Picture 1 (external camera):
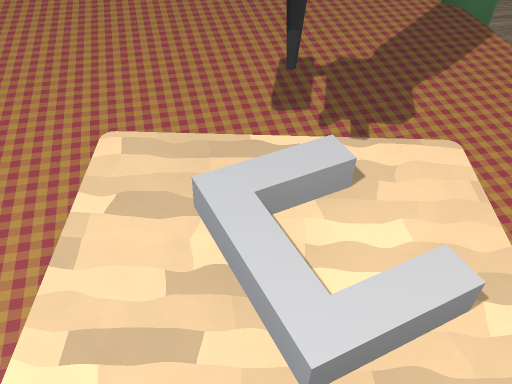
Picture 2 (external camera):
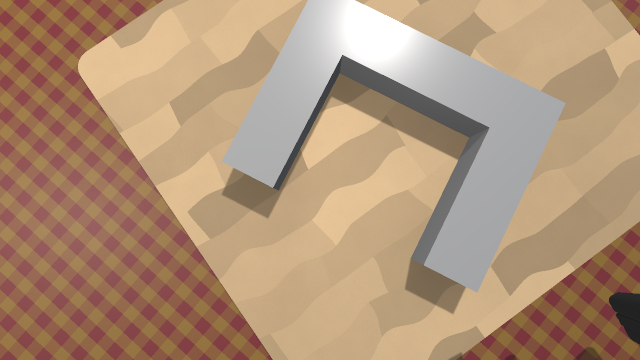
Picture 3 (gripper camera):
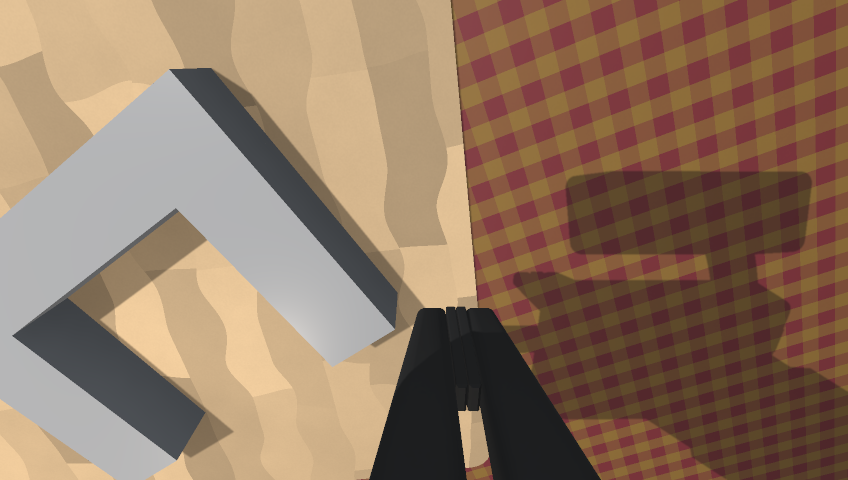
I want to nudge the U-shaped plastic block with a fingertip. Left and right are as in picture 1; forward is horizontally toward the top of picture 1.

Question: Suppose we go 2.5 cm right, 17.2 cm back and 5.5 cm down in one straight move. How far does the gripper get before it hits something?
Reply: About 15.5 cm
